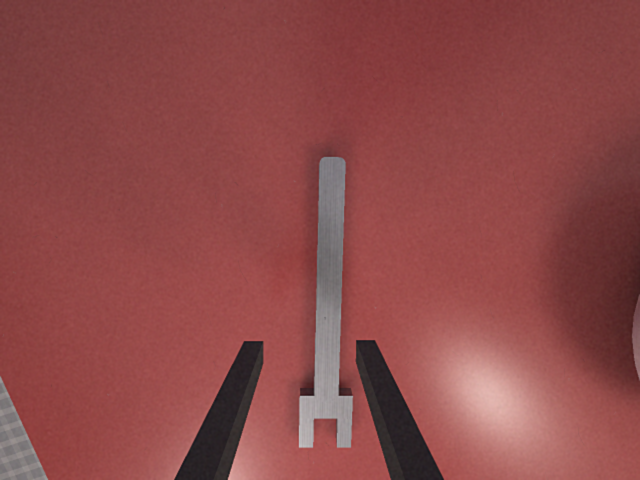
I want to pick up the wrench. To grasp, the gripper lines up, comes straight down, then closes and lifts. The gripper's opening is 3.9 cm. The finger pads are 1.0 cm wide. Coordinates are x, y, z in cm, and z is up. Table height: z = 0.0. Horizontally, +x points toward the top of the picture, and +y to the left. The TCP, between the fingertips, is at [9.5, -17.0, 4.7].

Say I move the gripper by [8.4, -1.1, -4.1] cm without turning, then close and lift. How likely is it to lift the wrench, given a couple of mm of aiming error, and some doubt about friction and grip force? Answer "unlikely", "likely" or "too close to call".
too close to call
